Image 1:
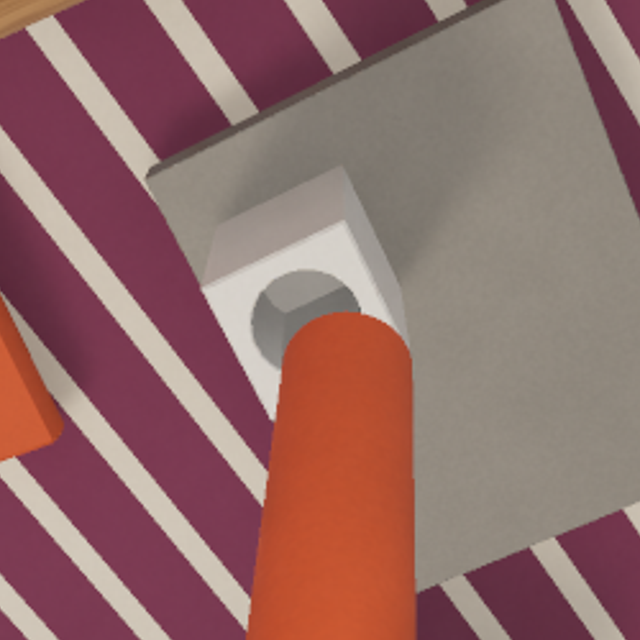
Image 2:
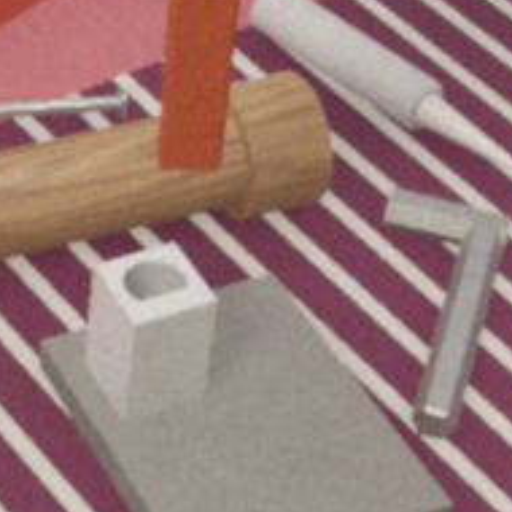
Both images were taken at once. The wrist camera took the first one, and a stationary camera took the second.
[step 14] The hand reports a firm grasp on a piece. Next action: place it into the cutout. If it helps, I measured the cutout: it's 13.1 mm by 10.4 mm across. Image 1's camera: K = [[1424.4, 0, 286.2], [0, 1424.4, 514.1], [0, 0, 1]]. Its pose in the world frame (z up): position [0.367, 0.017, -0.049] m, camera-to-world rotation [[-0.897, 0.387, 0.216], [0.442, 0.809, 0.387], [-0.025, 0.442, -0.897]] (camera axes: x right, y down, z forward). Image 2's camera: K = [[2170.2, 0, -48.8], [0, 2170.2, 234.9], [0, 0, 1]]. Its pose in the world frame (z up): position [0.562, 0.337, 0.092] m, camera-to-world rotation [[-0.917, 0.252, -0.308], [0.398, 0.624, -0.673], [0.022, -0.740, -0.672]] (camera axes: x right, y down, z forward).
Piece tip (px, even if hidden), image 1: (347, 366)
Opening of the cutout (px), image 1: (306, 324)
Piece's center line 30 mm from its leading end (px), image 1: (336, 553)
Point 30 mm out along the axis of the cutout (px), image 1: (303, 423)
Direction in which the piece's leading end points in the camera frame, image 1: [0.06, -0.59, 0.81]
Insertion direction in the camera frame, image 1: [0.03, -0.44, 0.90]
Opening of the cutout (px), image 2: (155, 281)
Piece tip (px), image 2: (189, 158)
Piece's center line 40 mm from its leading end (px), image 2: (202, 16)
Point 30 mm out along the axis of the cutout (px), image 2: (168, 168)
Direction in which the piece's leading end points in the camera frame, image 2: [0.03, 0.61, 0.79]
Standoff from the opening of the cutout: 28 mm
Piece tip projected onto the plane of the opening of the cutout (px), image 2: (175, 264)
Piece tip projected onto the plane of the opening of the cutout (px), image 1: (344, 280)
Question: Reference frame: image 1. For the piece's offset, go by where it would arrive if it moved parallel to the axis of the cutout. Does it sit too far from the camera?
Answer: No.
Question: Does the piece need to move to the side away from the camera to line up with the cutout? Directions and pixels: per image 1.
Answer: Yes
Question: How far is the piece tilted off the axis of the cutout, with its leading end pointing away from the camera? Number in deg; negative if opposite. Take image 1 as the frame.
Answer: -10
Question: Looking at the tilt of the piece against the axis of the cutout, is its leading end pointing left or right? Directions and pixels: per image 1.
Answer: Right
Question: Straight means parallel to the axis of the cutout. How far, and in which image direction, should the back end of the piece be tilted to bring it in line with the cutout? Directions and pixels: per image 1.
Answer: 2° to the right
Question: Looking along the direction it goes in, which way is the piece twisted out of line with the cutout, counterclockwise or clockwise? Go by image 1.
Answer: It's twisted 24° clockwise out of line.
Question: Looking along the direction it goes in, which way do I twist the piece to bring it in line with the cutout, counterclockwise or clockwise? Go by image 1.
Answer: Twist it 24° counterclockwise.
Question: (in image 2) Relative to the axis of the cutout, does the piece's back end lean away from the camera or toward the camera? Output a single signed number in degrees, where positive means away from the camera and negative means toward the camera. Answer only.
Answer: -10
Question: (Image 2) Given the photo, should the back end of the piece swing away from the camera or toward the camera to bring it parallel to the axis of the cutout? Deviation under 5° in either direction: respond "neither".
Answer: Away
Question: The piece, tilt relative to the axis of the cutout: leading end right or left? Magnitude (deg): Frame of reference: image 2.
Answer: Right, 1°
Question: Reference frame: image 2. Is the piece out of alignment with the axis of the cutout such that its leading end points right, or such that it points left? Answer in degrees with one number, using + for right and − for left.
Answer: 1
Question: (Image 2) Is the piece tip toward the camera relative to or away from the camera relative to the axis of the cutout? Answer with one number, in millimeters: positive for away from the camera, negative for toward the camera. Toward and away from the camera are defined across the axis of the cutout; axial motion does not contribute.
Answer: 6
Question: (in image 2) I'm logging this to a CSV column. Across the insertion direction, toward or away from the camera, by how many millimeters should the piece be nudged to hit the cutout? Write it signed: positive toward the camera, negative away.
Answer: 6
